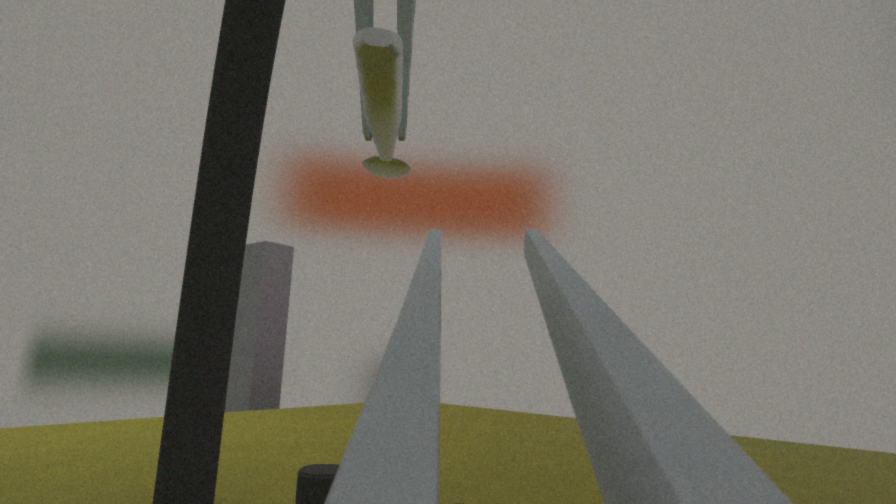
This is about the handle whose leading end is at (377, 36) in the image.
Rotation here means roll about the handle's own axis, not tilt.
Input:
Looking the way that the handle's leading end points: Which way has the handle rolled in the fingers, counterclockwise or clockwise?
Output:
Counterclockwise

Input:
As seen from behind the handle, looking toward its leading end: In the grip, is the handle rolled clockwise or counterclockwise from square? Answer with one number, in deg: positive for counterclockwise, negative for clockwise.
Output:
6

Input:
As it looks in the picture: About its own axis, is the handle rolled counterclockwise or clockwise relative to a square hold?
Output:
Clockwise

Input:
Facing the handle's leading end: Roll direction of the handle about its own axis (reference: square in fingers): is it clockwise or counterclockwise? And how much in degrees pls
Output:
Clockwise, 6°
